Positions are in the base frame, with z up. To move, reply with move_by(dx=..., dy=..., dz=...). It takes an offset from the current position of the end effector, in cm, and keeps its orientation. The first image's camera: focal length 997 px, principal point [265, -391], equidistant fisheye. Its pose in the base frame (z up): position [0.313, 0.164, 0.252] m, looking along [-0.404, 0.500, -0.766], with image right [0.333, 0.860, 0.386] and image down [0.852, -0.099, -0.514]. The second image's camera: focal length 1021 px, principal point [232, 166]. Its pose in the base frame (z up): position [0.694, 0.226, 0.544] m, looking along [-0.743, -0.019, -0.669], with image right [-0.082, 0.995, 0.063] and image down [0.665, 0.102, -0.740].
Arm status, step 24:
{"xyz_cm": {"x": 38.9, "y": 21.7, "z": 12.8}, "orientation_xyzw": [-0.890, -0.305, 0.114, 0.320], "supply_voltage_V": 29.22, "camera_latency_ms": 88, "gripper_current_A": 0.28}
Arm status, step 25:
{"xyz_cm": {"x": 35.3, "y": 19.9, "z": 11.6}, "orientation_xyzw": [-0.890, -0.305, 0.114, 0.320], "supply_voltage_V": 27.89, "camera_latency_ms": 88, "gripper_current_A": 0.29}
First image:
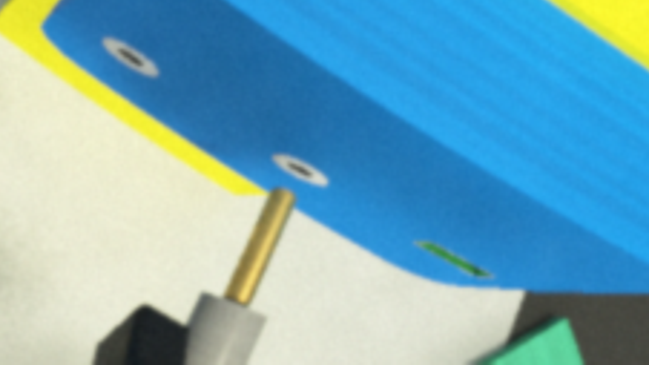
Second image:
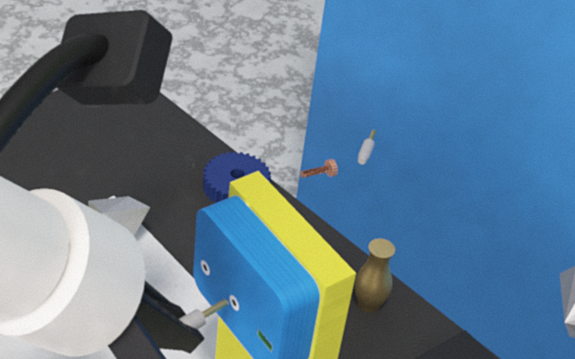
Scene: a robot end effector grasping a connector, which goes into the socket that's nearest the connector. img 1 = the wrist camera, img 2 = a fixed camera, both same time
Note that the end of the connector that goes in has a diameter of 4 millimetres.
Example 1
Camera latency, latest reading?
88 ms
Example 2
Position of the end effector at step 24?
{"x": 38.9, "y": 21.7, "z": 12.8}
